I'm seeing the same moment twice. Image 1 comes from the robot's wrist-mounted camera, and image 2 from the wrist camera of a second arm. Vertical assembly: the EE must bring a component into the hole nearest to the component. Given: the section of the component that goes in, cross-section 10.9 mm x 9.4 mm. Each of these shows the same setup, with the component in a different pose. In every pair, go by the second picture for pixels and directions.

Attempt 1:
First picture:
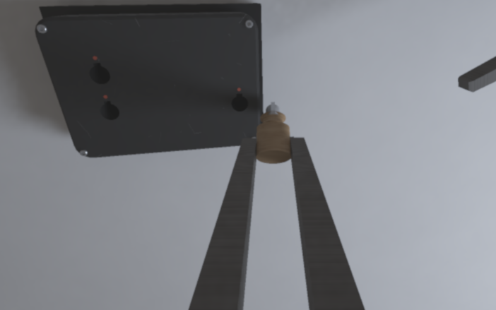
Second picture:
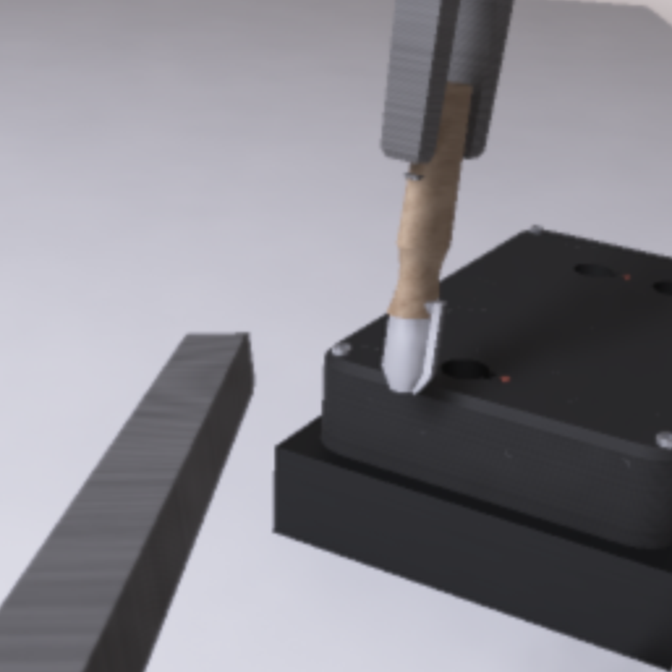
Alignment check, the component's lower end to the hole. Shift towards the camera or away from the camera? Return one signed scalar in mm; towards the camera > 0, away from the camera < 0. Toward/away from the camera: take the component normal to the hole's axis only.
-17
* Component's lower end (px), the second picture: [402, 388]
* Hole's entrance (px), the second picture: [465, 369]

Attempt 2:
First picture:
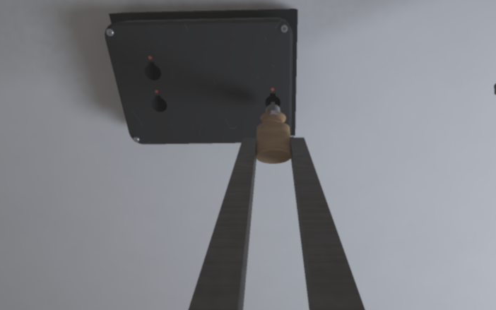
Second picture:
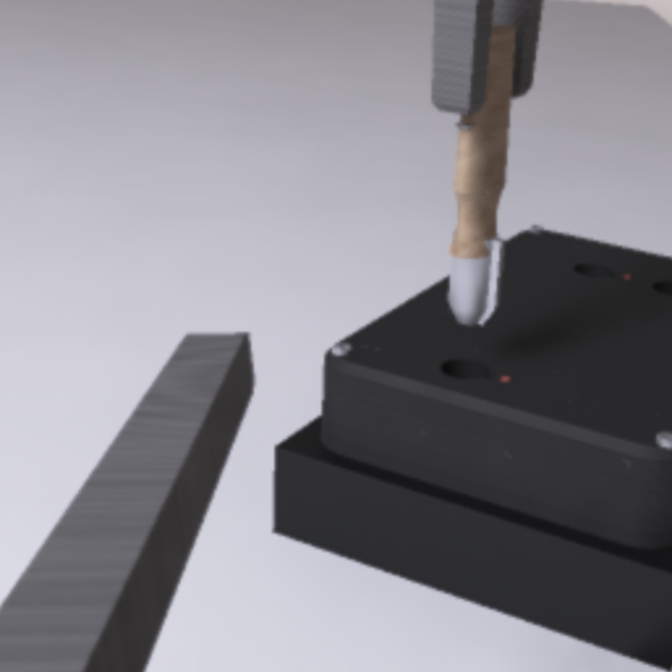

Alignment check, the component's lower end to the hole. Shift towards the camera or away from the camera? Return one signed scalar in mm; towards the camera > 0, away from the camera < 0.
0
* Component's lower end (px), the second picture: [468, 320]
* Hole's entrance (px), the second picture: [465, 369]

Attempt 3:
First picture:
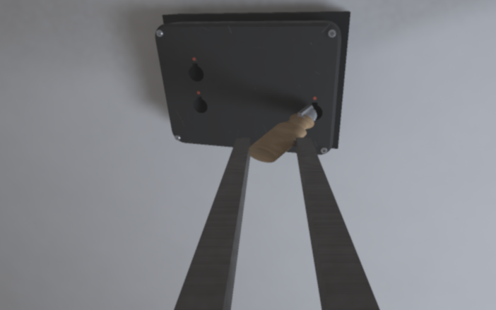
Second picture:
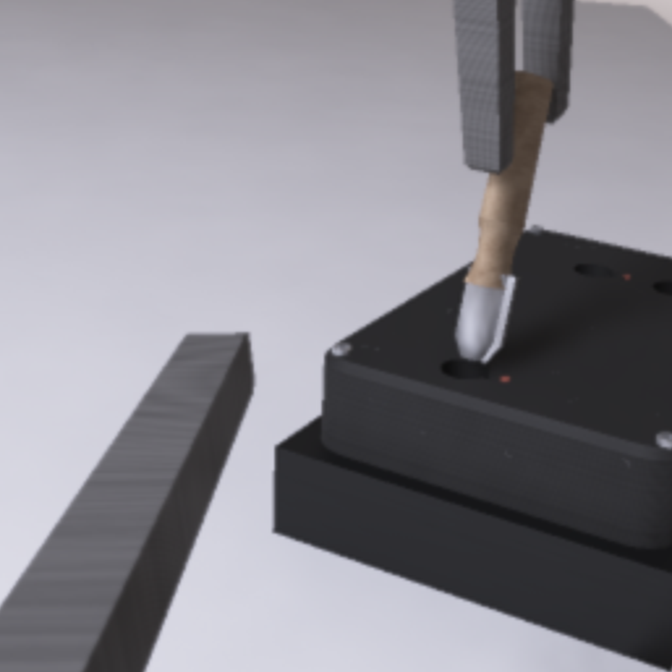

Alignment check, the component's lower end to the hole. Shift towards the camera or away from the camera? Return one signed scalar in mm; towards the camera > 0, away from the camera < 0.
1
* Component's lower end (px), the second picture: [472, 358]
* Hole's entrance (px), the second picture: [465, 369]

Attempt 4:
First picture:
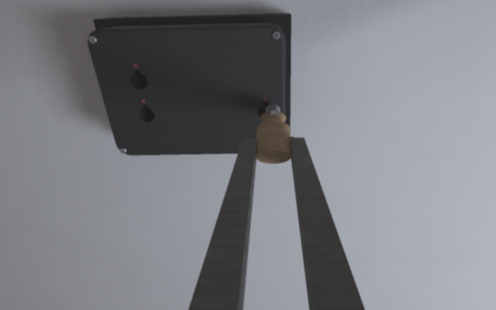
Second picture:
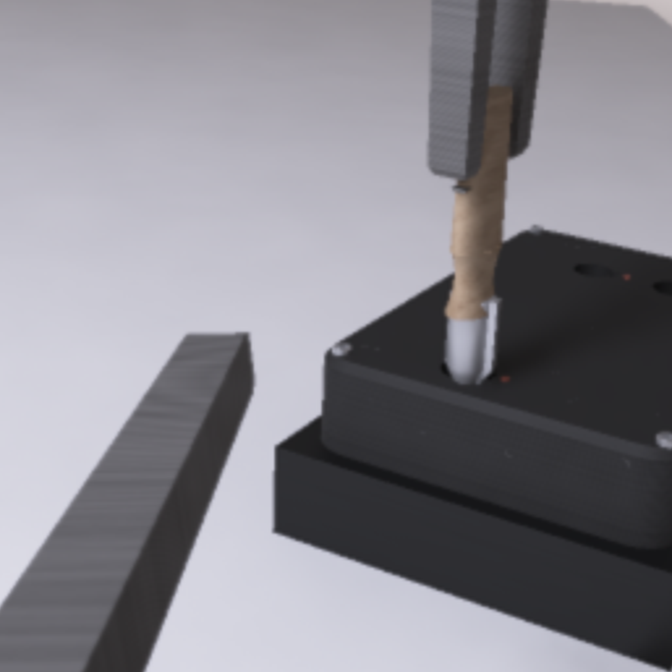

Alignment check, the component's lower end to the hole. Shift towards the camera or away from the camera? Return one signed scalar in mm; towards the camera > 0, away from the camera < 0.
-6
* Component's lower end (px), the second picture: [465, 379]
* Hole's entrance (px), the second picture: [465, 369]
